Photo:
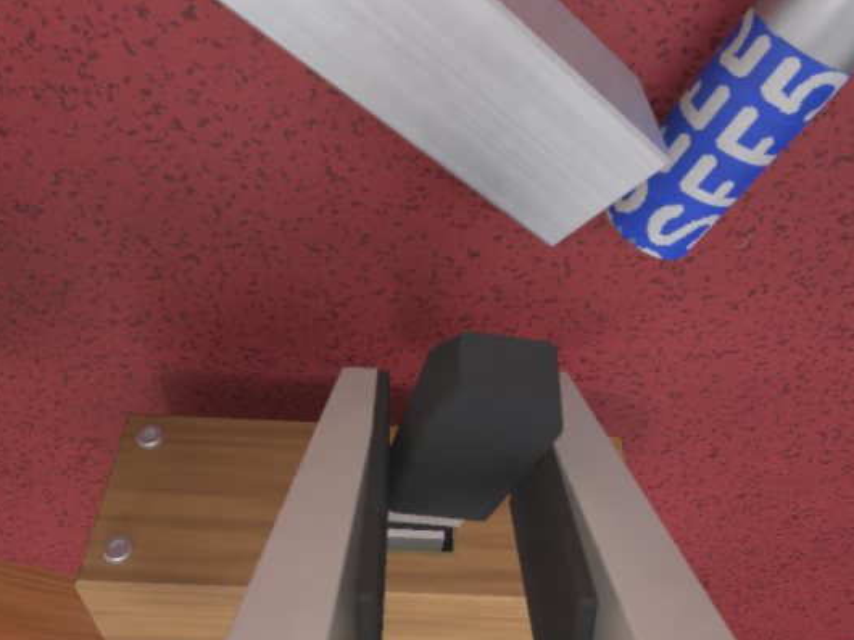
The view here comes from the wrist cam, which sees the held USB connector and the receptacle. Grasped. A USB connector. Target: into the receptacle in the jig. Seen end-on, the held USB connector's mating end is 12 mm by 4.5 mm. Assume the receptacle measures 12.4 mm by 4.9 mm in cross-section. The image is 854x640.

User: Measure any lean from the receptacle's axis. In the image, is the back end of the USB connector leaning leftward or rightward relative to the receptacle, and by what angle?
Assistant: Rightward, 7.2°
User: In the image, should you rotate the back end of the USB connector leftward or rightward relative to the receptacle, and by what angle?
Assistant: Leftward, 7.2°
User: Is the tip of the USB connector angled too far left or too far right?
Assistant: Too far left
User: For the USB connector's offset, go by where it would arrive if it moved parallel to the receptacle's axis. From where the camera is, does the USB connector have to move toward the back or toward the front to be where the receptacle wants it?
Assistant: back
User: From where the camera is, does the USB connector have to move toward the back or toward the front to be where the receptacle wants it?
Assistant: back
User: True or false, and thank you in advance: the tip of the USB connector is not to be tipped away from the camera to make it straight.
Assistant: True
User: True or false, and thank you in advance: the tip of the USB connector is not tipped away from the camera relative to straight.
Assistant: False
